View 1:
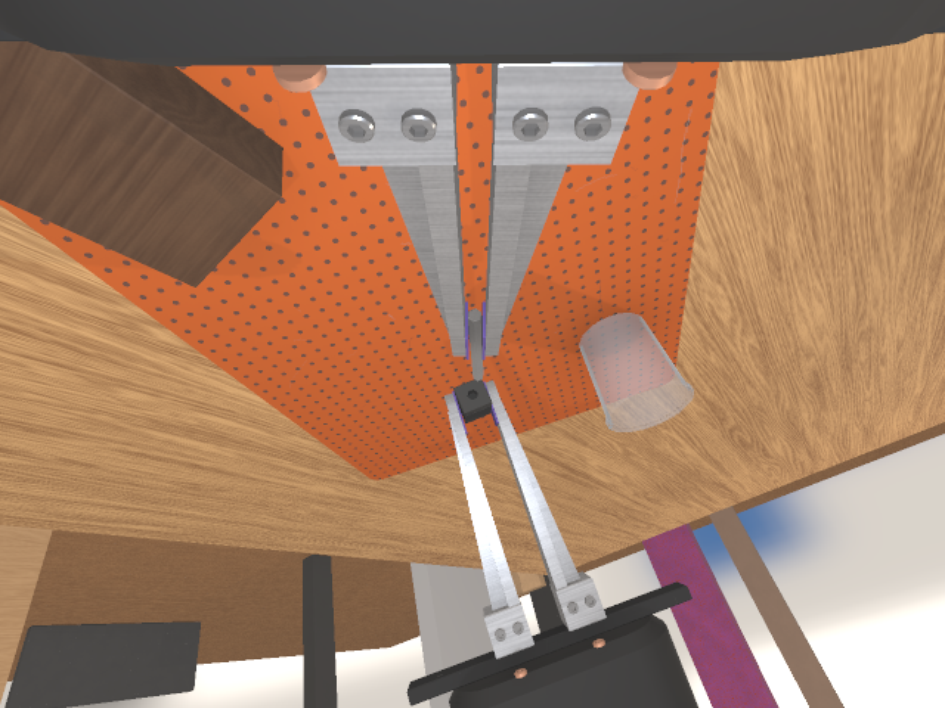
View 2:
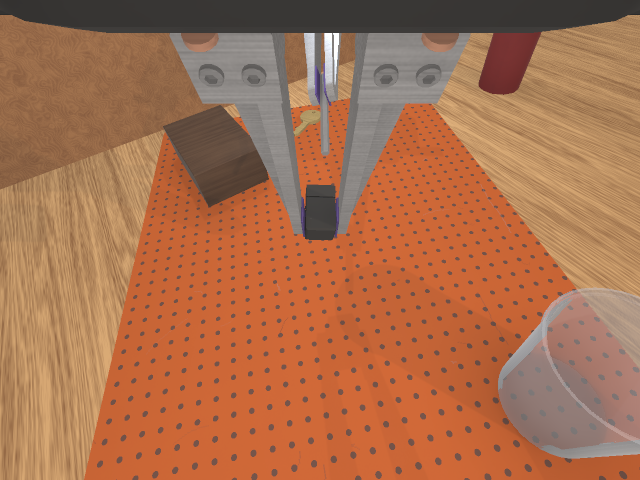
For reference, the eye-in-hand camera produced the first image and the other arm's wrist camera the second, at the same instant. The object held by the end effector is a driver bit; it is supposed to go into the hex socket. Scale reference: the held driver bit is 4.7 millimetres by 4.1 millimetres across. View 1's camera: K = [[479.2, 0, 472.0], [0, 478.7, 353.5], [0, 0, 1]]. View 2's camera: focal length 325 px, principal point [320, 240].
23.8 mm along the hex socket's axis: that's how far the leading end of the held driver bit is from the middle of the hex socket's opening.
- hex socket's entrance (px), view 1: [472, 394]
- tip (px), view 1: [478, 376]
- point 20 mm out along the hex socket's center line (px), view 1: [471, 382]
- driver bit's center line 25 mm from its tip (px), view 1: [476, 354]
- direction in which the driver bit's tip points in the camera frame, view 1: [0.03, 0.37, 0.93]
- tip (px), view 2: [325, 153]
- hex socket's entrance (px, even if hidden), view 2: [319, 191]
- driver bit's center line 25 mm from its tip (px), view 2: [324, 117]
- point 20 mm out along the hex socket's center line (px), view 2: [319, 158]
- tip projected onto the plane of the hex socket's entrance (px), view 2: [325, 192]
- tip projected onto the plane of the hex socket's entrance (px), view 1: [478, 391]
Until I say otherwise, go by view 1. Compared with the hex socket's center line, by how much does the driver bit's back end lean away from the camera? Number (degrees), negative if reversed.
+1
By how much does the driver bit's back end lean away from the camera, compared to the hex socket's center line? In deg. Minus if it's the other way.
+1
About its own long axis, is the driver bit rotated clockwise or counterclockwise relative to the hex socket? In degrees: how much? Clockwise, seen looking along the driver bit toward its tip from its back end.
Unclear from this view: probably between 28 deg clockwise and 8 deg counterclockwise. I'd look again from closer, or from another side.
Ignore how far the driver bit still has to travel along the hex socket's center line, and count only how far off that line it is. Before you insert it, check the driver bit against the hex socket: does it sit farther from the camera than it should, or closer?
Farther
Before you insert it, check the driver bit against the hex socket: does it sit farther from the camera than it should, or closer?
Farther
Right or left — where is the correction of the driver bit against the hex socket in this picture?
Left
